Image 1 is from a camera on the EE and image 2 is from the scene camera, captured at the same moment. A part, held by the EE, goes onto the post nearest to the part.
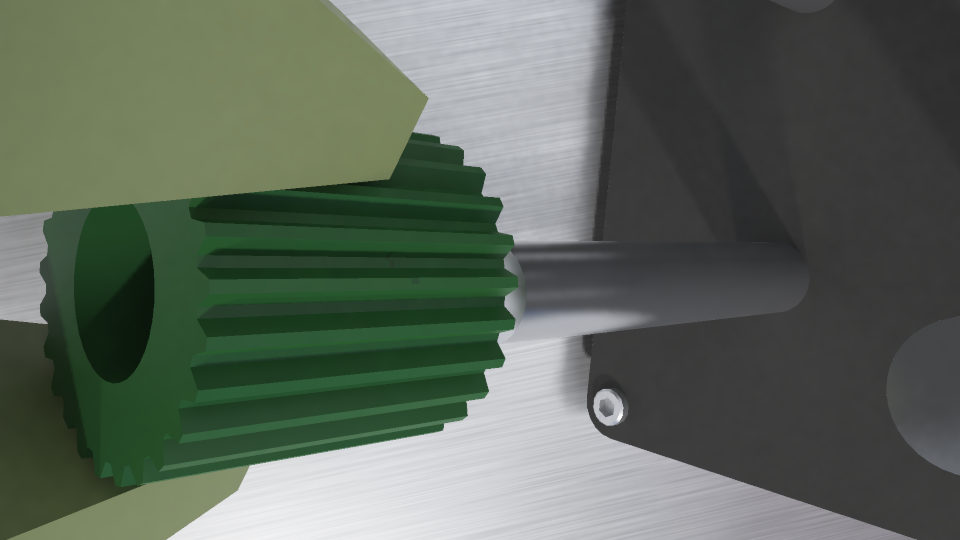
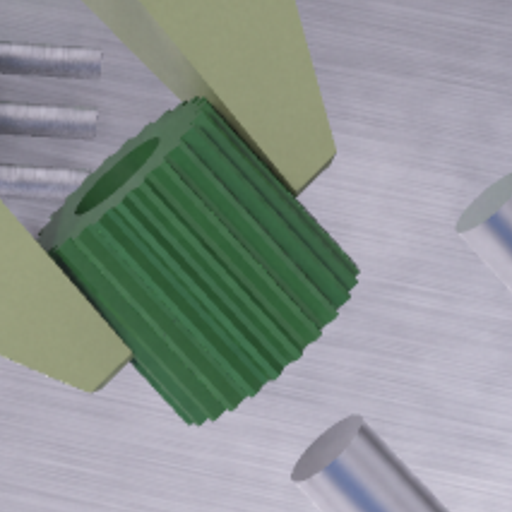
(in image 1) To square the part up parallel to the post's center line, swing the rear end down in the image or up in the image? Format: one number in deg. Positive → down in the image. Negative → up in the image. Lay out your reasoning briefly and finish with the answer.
Leading end at (406, 283)
20 mm back along its center line: (172, 287)
If it were straight, that would be at (173, 292)
The difference has a component of 5.9 px up in the image
At about 15.45 px/mm, that's 5.9 / 15.45 = 0.4 mm
Its rear end leans asin(0.4 / 20) = 1° that way, so its leading end points down in the image
So: +1
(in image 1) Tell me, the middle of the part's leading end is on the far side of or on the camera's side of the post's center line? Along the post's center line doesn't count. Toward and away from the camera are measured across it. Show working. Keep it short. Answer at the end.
Image 1: leading end at (406, 283), post at (486, 292)
Image 2: leading end at (271, 344), post at (326, 448)
Let g be the gap along the axis, d the offset away from image 1's camera, and s the offset downward in image 1
s ≈ -1.1 mm
In image 1 it looks 6.4 mm out along the axis: 0.69 g + 0.72 d + 0.01 s = 6.4
In image 2 it looks 11.6 mm out along the axis: 0.96 g + 0.19 d - 0.22 s = 11.6
Solving: g = 12.4 mm, d = -3.0 mm
So: Camera's side
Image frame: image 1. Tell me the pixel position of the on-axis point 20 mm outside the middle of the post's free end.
(307, 302)
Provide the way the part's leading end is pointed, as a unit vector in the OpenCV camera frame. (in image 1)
[0.70, 0.00, 0.71]
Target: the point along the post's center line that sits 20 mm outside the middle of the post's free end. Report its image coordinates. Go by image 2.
(199, 311)
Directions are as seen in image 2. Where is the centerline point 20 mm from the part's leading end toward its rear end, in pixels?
(143, 204)
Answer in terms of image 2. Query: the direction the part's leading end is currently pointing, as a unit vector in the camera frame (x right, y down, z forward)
[0.67, 0.73, 0.13]
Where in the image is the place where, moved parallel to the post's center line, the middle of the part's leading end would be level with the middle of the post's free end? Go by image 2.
(350, 430)
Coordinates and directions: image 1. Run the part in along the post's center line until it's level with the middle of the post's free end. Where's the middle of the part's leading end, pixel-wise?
(511, 279)
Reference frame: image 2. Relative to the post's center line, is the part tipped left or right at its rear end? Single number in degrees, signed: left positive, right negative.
-1
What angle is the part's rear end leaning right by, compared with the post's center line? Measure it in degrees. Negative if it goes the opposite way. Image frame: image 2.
+1
